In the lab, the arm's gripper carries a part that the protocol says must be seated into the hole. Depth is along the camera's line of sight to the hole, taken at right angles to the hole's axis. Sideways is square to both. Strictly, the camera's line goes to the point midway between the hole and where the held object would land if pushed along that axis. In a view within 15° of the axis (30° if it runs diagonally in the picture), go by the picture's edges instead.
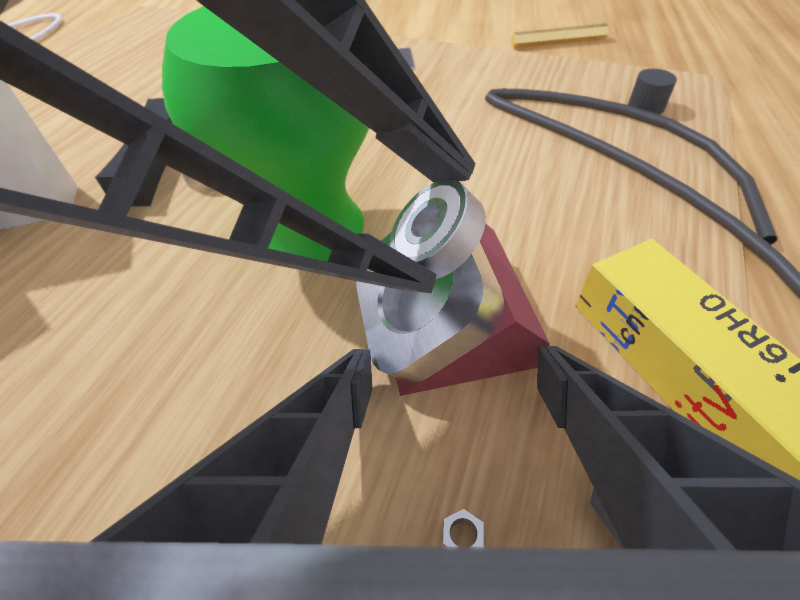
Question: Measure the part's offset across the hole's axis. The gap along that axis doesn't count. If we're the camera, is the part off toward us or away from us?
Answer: toward us
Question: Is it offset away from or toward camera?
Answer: Toward
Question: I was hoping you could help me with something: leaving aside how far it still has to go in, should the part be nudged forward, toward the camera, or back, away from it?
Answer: back
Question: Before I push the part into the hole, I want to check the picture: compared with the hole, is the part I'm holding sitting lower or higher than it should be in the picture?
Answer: higher
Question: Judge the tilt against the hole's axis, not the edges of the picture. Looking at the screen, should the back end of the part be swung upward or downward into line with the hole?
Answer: downward
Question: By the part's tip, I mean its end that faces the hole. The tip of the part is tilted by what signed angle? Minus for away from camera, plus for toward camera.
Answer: +4°
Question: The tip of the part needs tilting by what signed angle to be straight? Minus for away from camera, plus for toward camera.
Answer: -4°
